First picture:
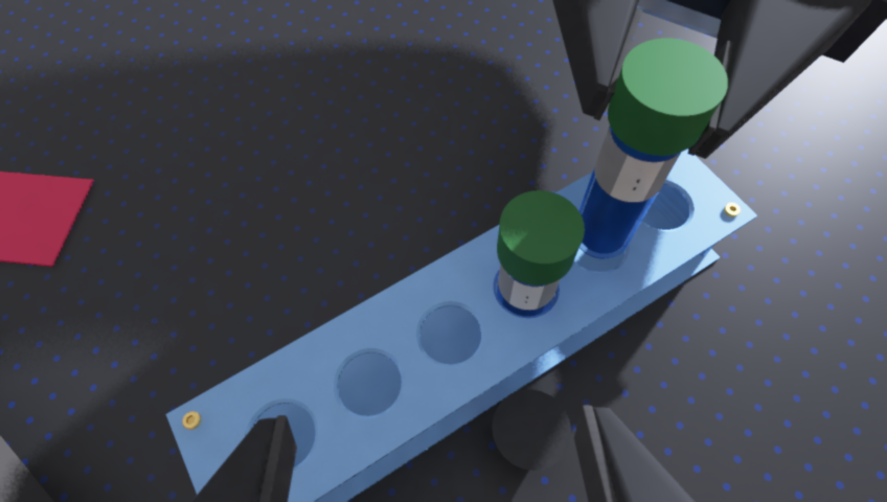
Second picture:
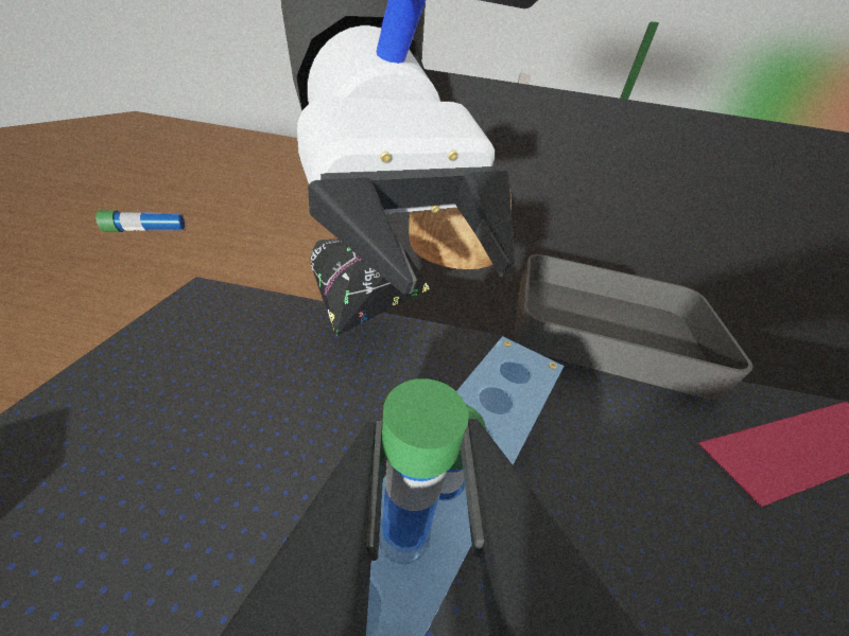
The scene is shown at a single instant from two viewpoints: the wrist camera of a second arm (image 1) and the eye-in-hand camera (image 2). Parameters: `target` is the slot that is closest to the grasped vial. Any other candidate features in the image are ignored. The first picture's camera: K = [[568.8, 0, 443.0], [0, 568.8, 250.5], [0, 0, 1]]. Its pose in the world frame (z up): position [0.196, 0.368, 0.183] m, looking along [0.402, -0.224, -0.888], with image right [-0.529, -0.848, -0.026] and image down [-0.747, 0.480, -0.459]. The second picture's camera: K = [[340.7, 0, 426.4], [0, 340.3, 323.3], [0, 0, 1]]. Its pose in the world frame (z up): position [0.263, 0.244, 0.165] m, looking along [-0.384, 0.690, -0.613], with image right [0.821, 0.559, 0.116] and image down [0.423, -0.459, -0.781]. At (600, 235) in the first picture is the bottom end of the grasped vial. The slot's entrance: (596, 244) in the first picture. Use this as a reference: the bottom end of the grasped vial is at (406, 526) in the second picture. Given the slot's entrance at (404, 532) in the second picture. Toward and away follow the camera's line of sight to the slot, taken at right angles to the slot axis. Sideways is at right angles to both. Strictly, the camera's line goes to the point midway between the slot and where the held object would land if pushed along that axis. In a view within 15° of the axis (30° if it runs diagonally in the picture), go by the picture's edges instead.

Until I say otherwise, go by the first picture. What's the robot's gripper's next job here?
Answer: It's lined up and straight, so guide it straight in.
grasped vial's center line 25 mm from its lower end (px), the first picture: (622, 188)
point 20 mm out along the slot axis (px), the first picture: (612, 209)
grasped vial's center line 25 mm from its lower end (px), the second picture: (412, 492)
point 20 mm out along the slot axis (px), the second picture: (408, 507)
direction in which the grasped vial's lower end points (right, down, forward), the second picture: [-0.11, 0.78, 0.61]
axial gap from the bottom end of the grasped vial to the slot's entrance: 5.5 mm
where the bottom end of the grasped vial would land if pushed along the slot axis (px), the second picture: (404, 533)
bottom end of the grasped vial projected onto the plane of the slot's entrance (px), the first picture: (596, 243)

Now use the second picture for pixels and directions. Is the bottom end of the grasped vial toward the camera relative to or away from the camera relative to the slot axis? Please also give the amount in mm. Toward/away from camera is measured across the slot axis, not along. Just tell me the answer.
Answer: toward, 0.1 mm
